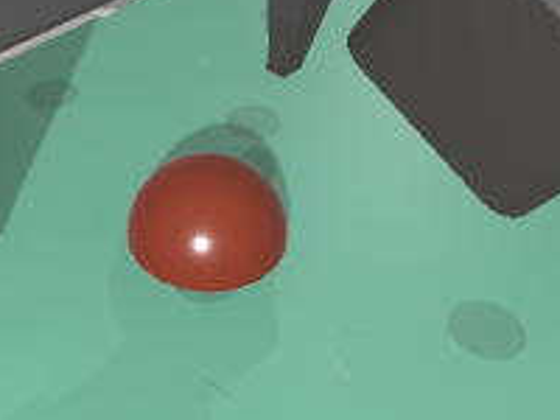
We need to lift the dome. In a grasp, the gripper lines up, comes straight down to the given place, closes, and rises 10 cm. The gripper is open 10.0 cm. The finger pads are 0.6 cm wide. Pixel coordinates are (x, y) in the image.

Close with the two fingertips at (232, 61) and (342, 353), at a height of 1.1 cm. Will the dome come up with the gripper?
No
